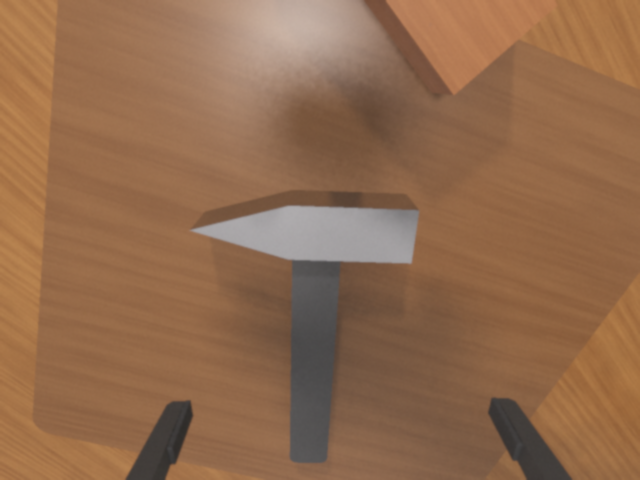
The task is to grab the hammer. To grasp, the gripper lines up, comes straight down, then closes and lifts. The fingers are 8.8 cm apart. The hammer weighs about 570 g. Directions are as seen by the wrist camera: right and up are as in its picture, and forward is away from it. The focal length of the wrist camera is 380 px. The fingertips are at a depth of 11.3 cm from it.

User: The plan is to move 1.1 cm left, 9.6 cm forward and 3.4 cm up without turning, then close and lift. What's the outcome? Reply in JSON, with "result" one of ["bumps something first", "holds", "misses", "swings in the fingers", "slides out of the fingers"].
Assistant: {"result": "holds"}
